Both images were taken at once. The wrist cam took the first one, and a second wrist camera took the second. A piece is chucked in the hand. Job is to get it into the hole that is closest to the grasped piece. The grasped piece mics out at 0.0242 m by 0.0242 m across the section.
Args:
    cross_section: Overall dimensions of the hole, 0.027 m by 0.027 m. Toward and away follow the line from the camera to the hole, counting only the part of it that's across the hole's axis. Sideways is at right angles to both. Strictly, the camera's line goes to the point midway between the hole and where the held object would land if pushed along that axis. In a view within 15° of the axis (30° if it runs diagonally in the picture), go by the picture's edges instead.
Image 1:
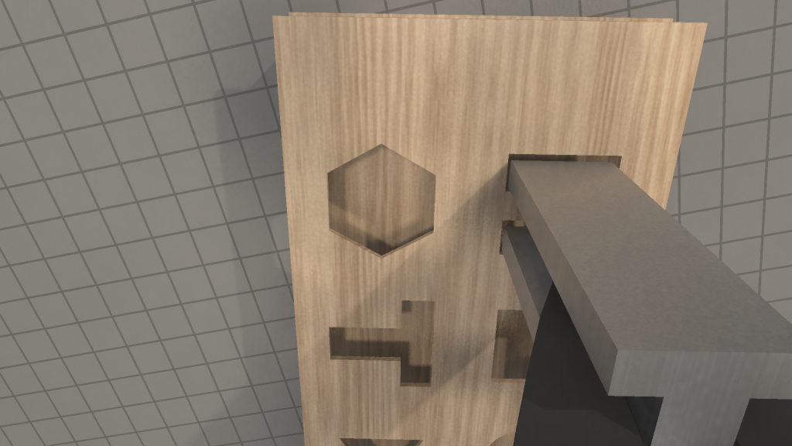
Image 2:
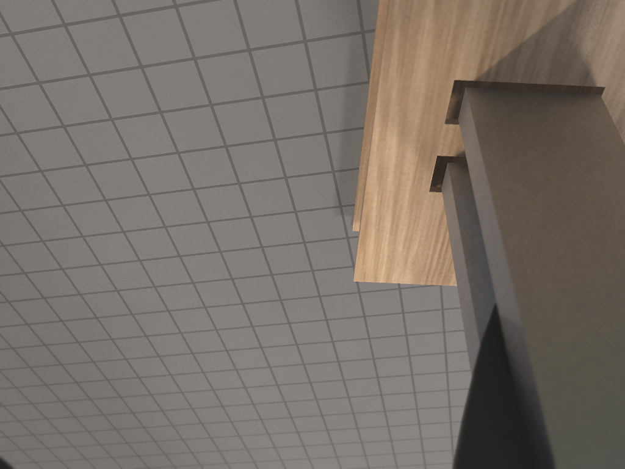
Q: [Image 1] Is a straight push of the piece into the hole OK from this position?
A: Yes. It's lined up and straight, so guide it straight in.

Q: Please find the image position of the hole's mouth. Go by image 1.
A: (557, 207)

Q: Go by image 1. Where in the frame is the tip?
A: (554, 207)

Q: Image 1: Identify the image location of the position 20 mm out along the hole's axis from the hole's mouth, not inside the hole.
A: (581, 242)

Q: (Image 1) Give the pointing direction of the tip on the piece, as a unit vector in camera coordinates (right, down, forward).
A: [0.01, -0.41, 0.91]

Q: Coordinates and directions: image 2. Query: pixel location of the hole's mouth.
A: (510, 143)

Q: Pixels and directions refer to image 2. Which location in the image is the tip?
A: (515, 144)

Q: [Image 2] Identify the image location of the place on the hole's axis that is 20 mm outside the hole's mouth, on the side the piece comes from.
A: (531, 216)

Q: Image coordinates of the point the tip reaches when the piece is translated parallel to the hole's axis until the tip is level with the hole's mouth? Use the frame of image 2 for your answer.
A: (515, 143)

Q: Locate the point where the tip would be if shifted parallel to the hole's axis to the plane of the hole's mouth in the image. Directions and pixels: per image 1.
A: (554, 207)
